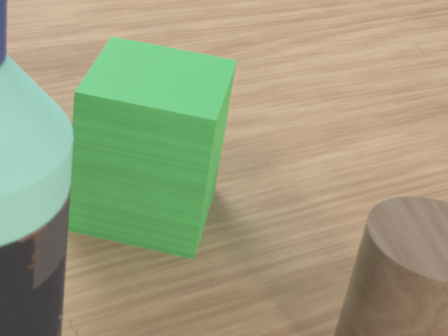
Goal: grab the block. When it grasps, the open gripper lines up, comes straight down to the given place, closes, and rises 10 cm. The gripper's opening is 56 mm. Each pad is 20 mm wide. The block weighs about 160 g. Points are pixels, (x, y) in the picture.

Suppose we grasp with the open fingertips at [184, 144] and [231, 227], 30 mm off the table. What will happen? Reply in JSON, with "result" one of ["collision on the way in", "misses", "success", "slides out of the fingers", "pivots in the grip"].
{"result": "collision on the way in"}
